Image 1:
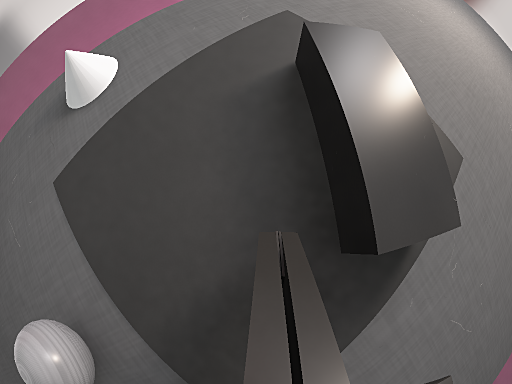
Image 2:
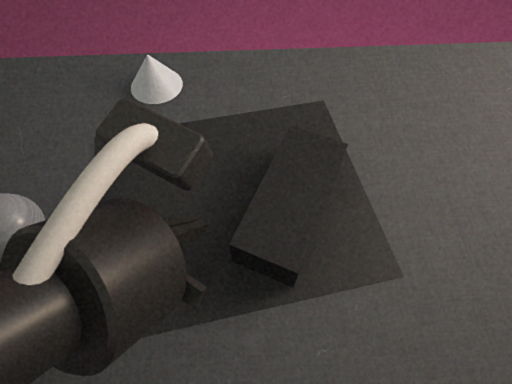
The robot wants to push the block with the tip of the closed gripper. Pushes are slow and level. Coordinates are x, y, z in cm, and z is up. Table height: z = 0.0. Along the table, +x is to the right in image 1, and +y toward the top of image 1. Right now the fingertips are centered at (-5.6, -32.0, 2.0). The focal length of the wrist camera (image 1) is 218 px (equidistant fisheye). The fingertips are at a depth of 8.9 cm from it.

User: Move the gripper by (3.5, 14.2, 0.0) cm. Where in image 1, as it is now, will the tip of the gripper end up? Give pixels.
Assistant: (315, 28)

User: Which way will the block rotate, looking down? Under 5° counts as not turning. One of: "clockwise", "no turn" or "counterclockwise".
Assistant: clockwise

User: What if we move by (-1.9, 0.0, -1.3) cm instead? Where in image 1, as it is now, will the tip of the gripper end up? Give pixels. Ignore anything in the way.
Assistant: (234, 237)
